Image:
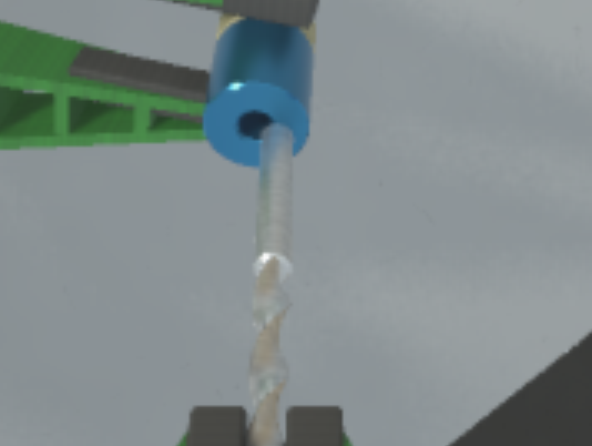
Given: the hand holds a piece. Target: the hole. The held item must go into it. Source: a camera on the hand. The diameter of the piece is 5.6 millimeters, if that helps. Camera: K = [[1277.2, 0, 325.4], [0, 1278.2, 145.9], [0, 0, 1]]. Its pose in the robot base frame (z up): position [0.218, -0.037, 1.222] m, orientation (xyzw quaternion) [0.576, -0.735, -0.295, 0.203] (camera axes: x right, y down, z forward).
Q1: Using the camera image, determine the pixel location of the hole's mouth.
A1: x=255, y=127

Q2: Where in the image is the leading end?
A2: x=277, y=135

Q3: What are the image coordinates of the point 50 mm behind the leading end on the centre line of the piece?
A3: x=270, y=338

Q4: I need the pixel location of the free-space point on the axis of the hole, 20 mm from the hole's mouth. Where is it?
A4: x=246, y=204

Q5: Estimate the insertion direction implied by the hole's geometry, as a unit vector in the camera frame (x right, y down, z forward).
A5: [0.03, -0.62, 0.79]

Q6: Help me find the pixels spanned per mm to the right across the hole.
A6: 5.9

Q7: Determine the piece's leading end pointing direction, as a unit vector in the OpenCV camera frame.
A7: [-0.01, -0.56, 0.83]

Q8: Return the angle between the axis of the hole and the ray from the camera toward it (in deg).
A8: 38°

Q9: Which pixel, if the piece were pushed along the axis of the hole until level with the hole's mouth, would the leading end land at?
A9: x=277, y=133

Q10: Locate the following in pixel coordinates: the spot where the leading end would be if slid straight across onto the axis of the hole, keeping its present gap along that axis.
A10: x=255, y=129

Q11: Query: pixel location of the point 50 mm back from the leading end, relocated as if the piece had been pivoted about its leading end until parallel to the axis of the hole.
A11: x=256, y=357

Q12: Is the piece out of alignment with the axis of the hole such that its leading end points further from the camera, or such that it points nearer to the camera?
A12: further

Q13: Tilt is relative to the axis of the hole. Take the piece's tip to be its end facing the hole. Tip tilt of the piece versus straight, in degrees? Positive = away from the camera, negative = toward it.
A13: +4°

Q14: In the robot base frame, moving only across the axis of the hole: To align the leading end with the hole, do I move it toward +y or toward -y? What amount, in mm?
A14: +y, 3.2 mm

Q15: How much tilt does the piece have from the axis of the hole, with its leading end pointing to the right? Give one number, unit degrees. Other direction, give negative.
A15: -2

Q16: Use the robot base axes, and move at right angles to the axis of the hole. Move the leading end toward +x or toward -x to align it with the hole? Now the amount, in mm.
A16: +x, 2.1 mm

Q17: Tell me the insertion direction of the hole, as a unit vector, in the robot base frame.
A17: [-0.06, 0.03, -1.00]

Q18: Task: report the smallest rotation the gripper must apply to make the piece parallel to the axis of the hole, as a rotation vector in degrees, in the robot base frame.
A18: [-3, -3, 0]
